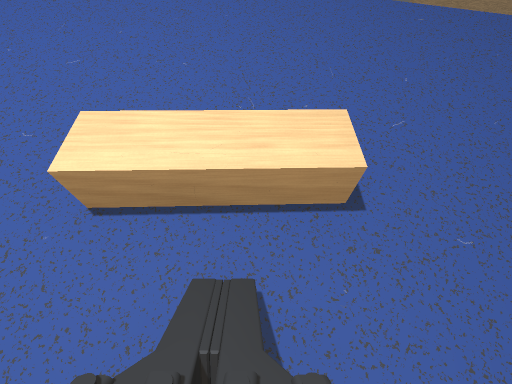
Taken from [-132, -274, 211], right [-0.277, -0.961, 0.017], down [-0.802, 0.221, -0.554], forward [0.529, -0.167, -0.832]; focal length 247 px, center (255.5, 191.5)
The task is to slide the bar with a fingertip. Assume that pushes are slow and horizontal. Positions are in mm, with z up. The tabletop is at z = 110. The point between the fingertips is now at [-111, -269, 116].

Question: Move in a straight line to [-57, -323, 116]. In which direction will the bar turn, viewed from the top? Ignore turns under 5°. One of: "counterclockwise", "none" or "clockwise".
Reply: counterclockwise

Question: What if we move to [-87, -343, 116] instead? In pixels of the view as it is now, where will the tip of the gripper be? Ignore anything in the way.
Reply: [369, 195]
